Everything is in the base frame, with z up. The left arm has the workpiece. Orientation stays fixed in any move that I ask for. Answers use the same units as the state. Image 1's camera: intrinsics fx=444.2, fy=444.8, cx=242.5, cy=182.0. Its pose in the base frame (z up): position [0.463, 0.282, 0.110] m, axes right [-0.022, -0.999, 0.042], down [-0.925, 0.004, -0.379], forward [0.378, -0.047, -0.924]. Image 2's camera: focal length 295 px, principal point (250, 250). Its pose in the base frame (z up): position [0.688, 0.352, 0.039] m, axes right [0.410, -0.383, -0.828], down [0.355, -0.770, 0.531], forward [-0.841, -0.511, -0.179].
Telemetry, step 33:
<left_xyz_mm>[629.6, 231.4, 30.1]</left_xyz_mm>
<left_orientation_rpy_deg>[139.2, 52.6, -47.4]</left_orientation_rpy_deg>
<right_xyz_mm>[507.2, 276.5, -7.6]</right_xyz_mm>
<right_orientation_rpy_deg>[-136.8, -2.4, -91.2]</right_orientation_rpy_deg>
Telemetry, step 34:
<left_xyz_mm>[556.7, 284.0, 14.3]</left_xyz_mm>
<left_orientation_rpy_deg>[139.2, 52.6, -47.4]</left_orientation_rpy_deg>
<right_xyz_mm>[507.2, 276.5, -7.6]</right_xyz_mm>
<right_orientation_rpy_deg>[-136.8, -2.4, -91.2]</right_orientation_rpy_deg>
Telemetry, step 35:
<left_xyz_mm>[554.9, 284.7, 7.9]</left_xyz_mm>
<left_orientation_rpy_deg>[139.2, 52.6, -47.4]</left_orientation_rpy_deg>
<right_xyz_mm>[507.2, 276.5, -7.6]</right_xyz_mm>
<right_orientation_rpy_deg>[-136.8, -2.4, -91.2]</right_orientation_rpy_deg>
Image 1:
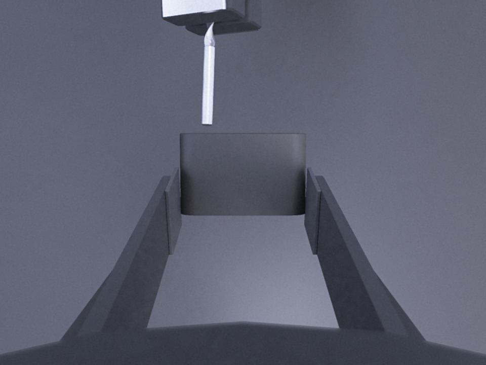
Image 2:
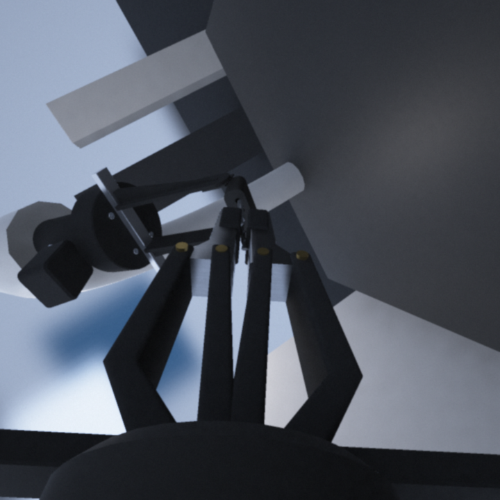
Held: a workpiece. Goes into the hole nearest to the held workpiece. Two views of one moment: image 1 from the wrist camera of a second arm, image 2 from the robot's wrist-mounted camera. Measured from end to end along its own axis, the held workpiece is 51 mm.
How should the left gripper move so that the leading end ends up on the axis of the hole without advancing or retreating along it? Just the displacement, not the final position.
[-0.7, 0.1, 1.4]
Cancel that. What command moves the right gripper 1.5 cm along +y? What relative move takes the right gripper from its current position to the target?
[0.0, 15.0, 0.0]
